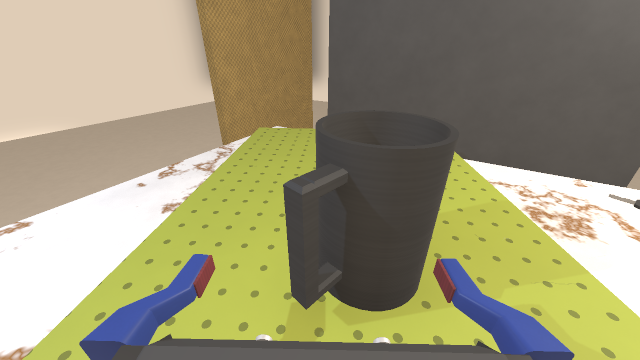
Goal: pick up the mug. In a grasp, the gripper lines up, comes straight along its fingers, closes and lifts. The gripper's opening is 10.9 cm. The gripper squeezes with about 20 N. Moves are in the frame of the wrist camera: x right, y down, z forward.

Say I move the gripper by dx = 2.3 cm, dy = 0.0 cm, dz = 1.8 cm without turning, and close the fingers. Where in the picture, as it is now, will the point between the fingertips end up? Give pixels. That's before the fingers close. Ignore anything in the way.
(363, 252)

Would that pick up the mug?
Yes
